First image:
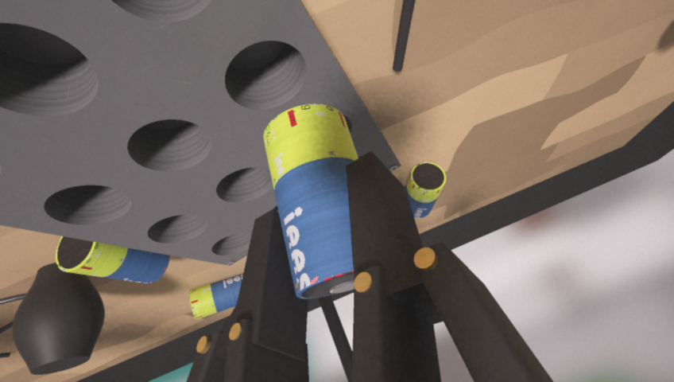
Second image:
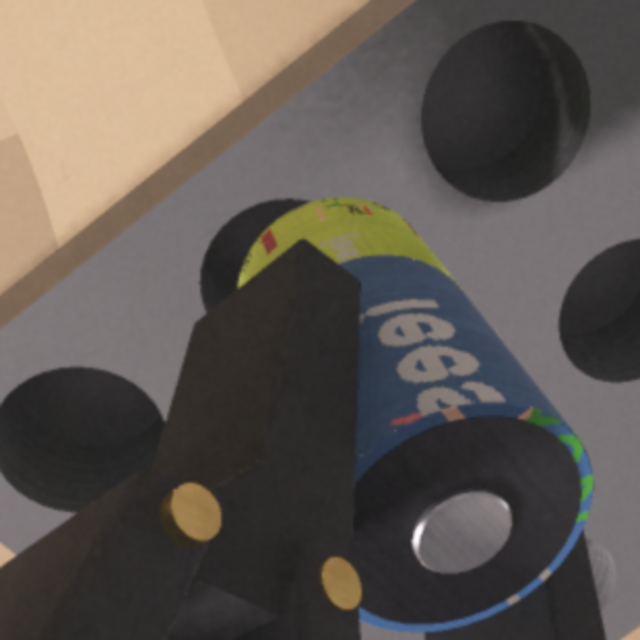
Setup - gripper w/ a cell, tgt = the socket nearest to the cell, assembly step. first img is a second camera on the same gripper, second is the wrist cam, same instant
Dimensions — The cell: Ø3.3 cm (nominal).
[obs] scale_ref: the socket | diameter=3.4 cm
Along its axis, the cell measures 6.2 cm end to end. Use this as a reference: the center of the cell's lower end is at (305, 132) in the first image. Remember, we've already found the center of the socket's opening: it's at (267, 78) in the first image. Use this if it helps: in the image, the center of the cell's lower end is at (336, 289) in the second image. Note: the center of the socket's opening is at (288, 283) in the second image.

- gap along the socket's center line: 26 mm
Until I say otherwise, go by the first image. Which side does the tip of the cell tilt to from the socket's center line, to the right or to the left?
right
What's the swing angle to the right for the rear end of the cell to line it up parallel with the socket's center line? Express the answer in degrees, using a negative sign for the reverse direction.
7
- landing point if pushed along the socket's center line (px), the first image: (285, 87)
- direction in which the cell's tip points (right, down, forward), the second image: [-0.29, -0.50, 0.82]
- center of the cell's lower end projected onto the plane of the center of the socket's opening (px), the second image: (317, 243)
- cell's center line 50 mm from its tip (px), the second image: (429, 468)
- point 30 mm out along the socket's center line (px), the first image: (289, 132)
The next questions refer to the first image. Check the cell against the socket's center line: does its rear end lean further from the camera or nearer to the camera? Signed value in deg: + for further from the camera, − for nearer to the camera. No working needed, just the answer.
3
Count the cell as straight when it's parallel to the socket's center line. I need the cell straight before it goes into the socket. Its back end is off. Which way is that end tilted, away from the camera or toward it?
Away from the camera.
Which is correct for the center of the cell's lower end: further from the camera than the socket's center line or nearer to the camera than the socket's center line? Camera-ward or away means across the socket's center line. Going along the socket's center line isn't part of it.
further
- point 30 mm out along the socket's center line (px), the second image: (305, 344)
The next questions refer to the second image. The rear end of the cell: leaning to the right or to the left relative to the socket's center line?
right
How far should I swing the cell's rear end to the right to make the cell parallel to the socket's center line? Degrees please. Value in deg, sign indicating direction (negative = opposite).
-3
